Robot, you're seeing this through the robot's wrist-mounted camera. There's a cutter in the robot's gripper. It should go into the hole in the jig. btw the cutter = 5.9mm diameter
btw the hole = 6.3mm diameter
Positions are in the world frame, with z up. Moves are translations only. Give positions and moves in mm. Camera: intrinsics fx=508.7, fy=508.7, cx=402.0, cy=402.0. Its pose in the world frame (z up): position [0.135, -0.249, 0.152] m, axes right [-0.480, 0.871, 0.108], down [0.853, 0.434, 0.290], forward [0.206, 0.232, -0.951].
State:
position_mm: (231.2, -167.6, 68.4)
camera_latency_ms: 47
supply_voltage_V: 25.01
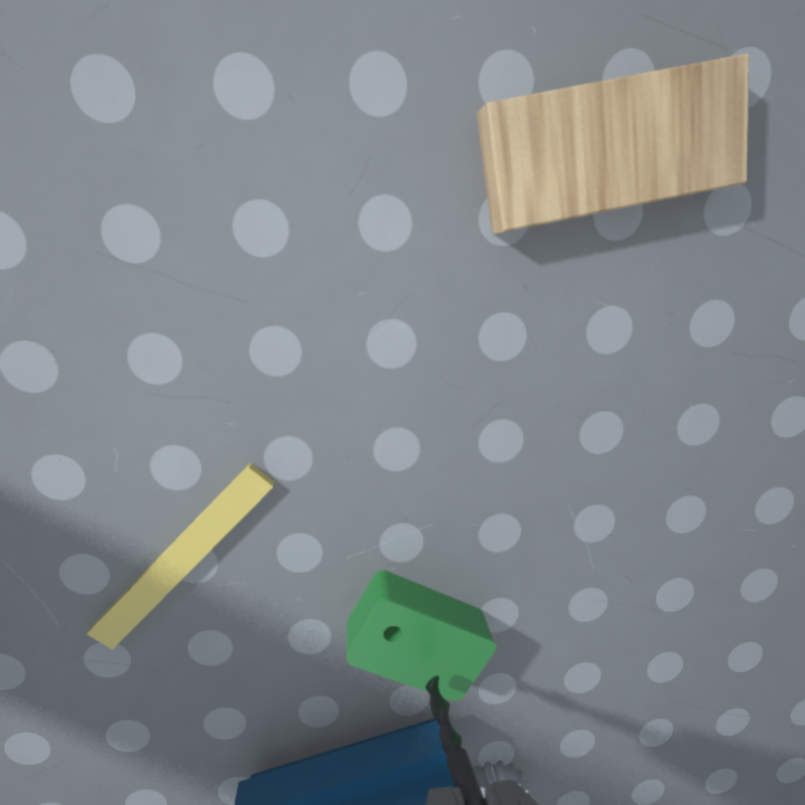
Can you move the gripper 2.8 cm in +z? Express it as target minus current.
(0.0, 0.0, 28.0)

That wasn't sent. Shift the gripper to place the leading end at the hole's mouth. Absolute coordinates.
(223.9, -185.7, 62.4)
